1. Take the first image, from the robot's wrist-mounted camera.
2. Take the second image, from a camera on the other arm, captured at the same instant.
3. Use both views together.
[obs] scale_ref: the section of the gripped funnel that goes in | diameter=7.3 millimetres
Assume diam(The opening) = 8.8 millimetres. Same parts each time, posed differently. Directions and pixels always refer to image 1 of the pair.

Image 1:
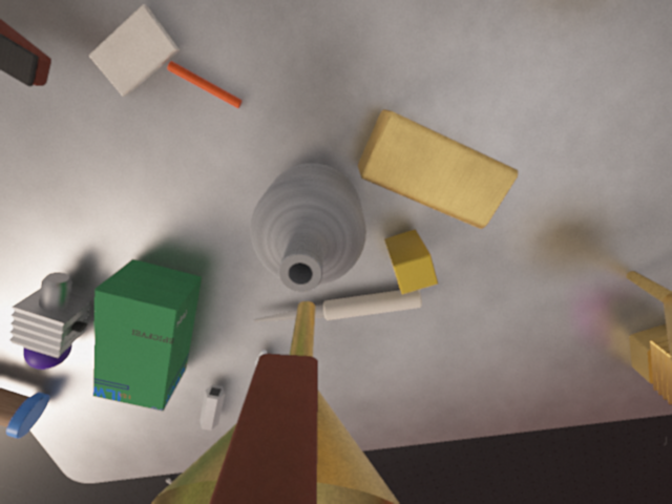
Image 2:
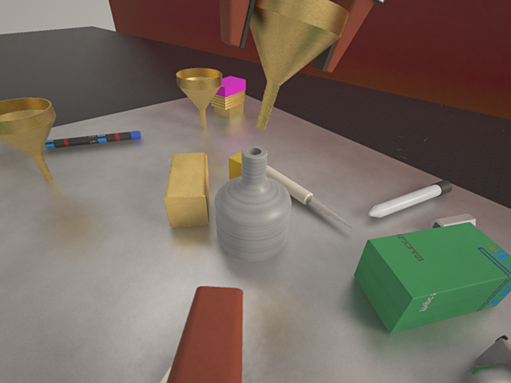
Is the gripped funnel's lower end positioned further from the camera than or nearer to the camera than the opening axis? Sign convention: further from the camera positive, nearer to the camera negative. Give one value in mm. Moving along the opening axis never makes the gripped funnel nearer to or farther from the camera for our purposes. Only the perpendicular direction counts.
5

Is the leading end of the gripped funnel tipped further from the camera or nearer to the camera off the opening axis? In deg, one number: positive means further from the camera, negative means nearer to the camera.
-16
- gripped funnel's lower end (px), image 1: (306, 307)
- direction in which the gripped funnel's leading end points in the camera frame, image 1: [0.02, -0.64, 0.76]

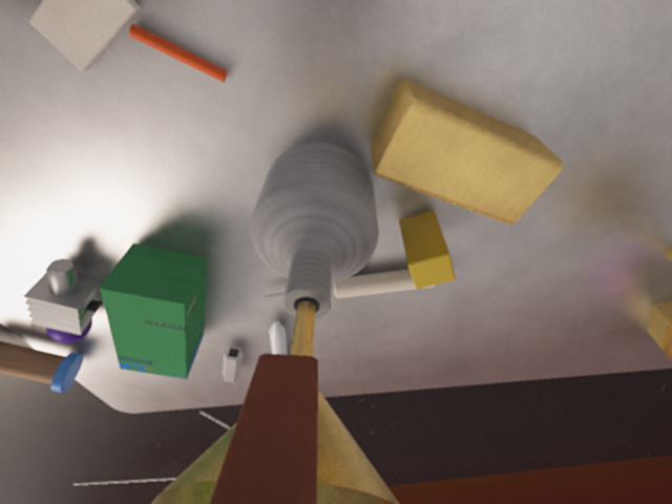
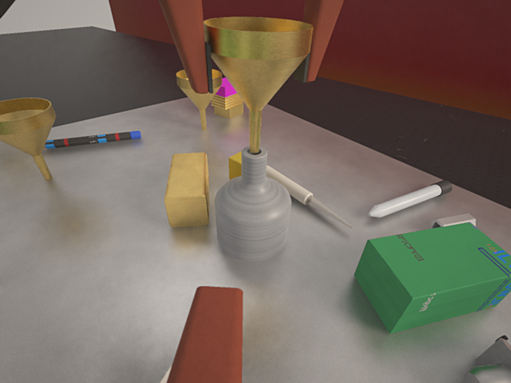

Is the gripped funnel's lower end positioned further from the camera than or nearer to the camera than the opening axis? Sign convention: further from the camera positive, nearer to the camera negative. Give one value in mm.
0

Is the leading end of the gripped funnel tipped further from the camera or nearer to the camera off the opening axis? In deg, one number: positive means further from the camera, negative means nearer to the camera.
0
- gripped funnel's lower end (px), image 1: (306, 307)
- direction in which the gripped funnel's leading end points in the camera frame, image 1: [0.02, -0.64, 0.76]

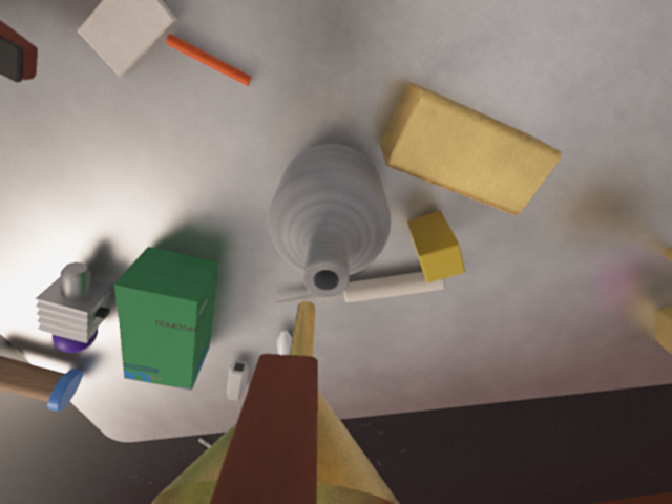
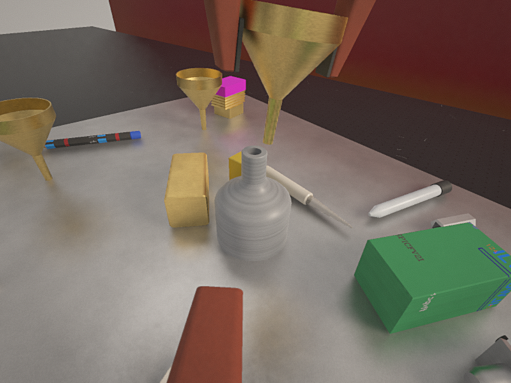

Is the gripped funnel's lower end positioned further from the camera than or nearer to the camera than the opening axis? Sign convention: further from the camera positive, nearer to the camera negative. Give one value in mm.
6

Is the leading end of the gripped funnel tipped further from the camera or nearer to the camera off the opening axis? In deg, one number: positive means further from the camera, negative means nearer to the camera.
-7
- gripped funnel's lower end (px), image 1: (306, 307)
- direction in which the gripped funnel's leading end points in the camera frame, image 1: [0.02, -0.64, 0.76]

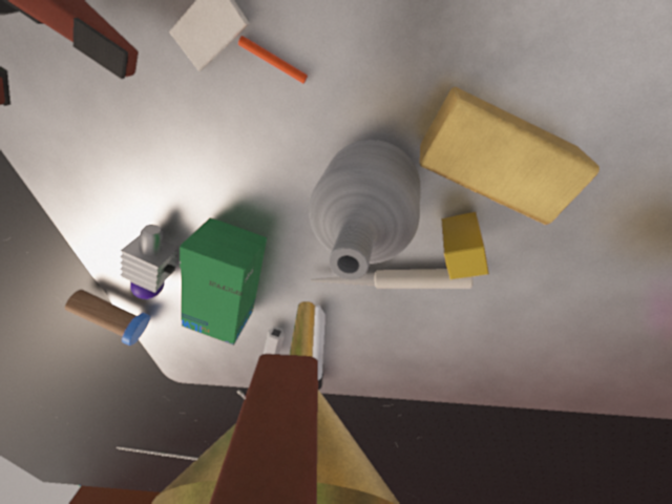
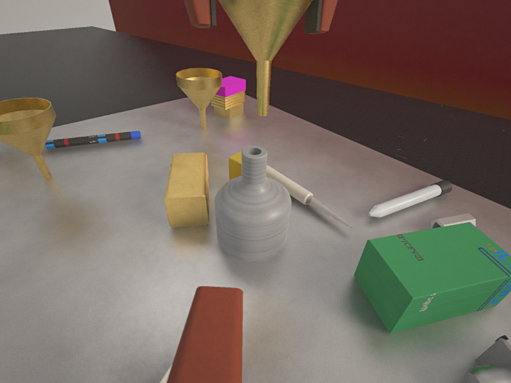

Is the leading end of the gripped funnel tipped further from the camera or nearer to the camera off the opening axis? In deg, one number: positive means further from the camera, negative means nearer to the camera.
-2
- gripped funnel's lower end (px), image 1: (306, 307)
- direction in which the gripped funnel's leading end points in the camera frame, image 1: [0.02, -0.64, 0.76]

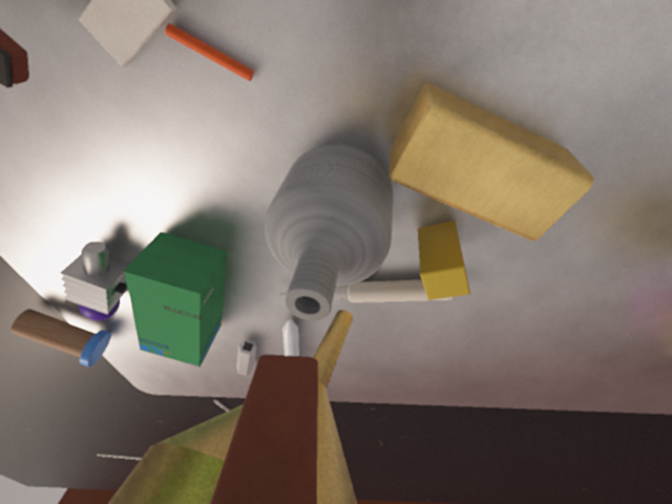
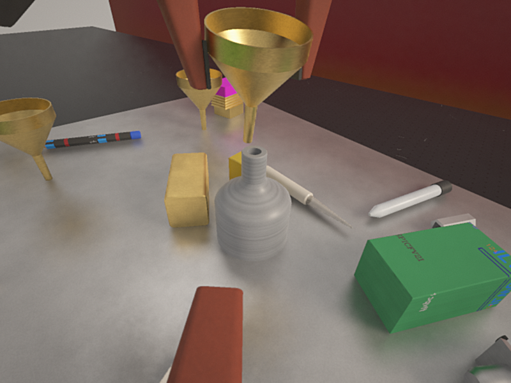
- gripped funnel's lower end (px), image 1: (344, 316)
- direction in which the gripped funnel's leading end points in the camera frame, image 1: [0.34, -0.58, 0.74]
